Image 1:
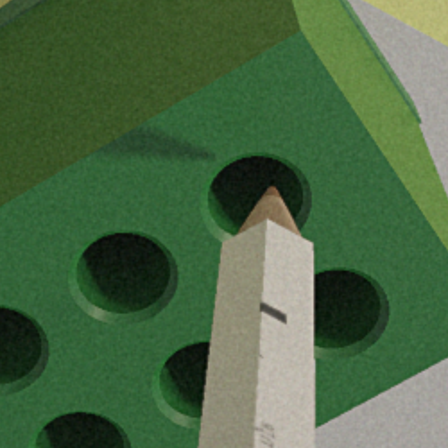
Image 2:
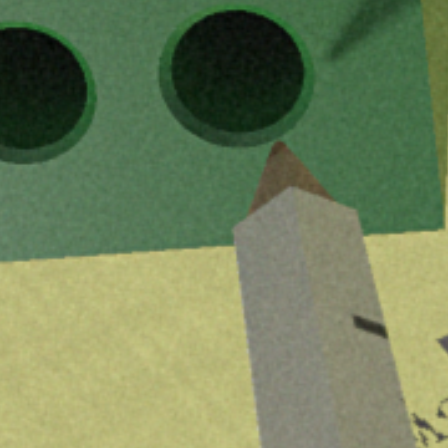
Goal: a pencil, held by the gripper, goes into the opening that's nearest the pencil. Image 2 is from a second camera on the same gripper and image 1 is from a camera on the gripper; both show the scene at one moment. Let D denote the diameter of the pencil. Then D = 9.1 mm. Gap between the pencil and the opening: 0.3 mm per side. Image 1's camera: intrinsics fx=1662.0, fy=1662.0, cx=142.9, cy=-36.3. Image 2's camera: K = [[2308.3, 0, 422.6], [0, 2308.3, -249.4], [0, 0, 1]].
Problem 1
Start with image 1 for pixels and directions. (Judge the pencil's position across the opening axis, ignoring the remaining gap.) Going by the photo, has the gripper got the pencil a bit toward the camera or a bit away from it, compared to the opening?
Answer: A bit toward the camera, 4.2 mm.
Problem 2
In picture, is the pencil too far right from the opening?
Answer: Yes
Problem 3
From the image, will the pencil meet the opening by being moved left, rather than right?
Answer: Yes
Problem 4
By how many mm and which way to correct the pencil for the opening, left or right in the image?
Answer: 1.8 mm left
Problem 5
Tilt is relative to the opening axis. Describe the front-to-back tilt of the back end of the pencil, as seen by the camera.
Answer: Leaning toward the camera
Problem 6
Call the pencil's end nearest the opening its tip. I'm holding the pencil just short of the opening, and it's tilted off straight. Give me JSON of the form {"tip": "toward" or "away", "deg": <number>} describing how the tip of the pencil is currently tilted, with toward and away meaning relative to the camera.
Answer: {"tip": "away", "deg": 8}
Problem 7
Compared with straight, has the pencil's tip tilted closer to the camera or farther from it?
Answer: Farther from the camera.
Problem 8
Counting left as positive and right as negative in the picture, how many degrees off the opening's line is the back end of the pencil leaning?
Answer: 6°
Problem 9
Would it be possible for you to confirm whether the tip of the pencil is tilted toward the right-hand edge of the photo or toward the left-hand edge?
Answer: It is tilted toward the right-hand edge.
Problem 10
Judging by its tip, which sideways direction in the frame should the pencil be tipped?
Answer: Left
